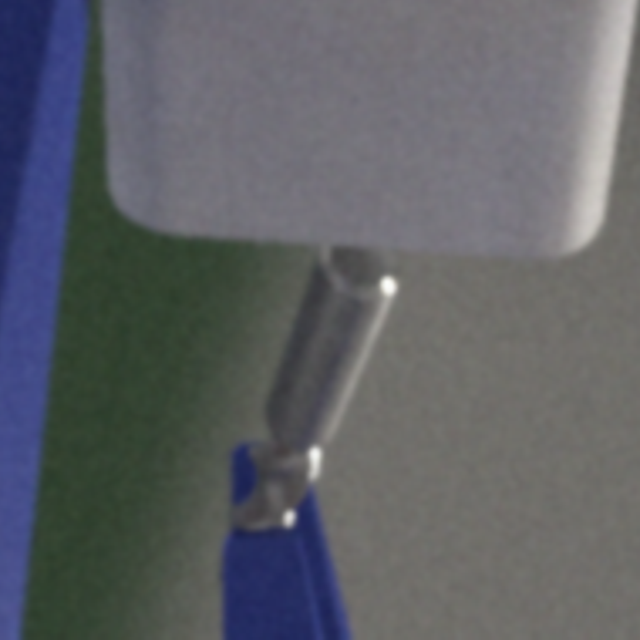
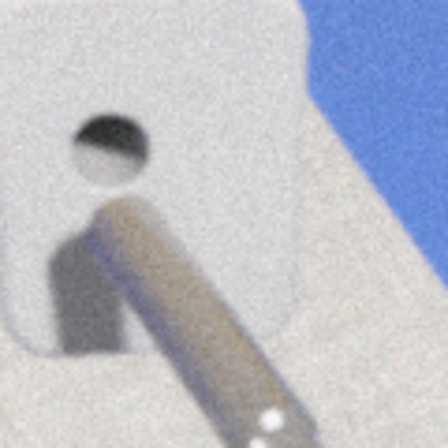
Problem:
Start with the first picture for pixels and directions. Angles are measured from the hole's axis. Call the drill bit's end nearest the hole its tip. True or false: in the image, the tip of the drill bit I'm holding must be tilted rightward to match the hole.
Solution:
False
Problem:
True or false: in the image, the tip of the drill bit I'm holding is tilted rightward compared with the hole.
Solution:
True
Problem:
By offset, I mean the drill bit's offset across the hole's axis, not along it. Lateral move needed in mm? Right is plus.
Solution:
1.9 mm
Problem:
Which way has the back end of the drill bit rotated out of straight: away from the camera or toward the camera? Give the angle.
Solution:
Away from the camera, 15°
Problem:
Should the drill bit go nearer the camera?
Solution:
No
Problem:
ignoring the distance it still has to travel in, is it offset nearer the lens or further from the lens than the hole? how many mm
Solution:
nearer the lens, 0.6 mm
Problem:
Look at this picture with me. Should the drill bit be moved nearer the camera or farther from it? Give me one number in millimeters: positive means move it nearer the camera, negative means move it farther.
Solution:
-0.6 mm
